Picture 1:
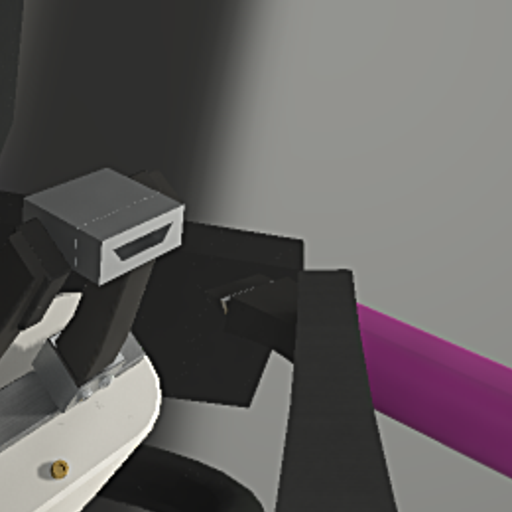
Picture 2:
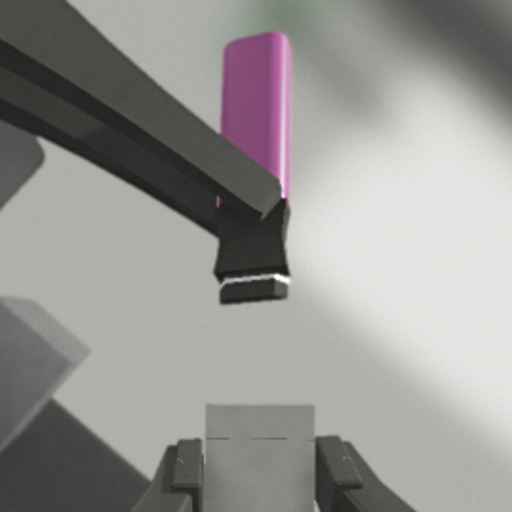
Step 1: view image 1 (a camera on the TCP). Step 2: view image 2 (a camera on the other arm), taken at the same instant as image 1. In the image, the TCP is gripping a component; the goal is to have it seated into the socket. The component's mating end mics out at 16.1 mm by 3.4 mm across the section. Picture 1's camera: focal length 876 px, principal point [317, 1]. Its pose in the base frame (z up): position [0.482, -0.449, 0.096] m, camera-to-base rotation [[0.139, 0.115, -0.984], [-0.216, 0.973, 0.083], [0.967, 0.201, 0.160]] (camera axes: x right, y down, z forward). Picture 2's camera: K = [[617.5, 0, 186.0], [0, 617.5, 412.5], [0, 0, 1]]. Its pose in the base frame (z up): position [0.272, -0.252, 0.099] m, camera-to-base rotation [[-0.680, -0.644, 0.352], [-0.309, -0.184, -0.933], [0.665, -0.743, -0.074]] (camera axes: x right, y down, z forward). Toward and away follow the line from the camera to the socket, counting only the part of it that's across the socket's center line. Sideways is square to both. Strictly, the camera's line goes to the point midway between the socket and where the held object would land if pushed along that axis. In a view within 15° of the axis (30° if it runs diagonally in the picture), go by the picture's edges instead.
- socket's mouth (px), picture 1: [143, 243]
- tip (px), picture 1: [230, 290]
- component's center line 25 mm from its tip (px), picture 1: [343, 343]
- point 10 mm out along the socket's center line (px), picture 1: [179, 262]
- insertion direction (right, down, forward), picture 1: [-0.81, -0.23, 0.54]
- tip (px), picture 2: [251, 300]
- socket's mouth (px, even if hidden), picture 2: [260, 408]
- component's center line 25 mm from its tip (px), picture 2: [253, 200]
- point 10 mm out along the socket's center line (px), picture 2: [260, 363]
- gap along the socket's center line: 25.1 mm
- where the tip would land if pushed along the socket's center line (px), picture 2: [249, 410]
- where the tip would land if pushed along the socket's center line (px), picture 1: [135, 239]
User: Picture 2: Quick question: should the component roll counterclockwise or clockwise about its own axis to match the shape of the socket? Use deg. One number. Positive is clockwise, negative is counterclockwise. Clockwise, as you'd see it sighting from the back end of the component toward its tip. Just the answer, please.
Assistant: -10.9
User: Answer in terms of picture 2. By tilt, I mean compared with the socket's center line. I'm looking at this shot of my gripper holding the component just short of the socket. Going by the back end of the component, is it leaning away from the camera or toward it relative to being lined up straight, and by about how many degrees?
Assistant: Away from the camera, 3.4°
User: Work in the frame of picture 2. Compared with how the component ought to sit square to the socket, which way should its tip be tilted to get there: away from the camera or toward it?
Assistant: Away from the camera
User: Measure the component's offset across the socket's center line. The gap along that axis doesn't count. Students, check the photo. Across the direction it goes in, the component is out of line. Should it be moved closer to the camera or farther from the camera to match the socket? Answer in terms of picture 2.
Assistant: Closer
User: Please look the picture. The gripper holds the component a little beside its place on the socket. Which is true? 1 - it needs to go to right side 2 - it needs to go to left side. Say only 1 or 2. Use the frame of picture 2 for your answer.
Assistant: 1
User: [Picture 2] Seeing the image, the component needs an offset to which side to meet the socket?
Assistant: The right
